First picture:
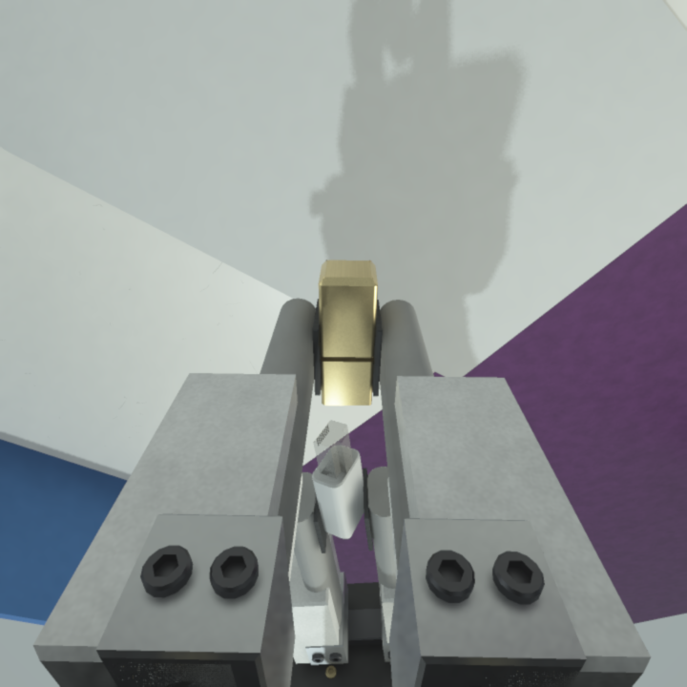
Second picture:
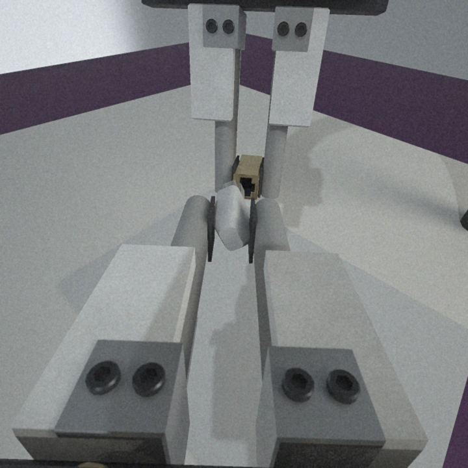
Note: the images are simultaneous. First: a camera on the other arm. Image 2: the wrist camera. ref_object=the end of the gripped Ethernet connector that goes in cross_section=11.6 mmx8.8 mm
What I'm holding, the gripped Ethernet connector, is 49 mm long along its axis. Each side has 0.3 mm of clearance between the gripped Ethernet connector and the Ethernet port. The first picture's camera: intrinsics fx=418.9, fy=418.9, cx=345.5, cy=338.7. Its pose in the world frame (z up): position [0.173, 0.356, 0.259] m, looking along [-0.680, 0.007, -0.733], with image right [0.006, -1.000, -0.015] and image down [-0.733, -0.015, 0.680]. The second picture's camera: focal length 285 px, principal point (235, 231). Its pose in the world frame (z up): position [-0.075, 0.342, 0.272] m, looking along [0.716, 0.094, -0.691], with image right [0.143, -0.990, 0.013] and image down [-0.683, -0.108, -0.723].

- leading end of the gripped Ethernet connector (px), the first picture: (330, 432)
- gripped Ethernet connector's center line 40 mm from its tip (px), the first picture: (344, 509)
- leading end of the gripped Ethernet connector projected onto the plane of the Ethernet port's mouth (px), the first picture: (329, 396)
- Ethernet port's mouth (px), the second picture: (245, 187)
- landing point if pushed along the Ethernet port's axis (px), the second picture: (237, 180)
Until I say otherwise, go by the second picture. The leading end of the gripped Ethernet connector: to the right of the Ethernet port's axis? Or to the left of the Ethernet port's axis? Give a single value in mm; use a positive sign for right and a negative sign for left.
-6
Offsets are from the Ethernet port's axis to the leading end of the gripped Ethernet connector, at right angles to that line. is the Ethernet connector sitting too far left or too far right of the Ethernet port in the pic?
too far left
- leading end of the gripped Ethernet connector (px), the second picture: (233, 190)
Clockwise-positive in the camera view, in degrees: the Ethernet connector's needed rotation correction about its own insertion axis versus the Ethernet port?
27°
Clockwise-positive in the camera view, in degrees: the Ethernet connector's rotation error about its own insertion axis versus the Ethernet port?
-27°
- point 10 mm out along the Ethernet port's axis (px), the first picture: (346, 413)
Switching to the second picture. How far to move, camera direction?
2 mm away from the camera.
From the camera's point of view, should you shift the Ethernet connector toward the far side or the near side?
The far side
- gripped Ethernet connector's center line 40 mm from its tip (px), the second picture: (231, 227)
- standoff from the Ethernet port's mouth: 15 mm
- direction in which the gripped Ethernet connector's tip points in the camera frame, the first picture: [-0.12, -0.85, -0.51]
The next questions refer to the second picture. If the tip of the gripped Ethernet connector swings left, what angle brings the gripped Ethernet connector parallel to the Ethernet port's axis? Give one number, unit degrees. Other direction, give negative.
-7
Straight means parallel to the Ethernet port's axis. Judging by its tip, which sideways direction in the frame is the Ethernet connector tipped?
Left
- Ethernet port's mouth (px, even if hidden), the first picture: (346, 389)
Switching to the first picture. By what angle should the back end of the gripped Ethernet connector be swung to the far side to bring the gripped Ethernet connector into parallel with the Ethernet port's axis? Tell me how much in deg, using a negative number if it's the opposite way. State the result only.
0
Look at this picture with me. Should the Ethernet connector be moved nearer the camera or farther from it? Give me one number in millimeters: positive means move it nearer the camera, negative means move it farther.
-4 mm
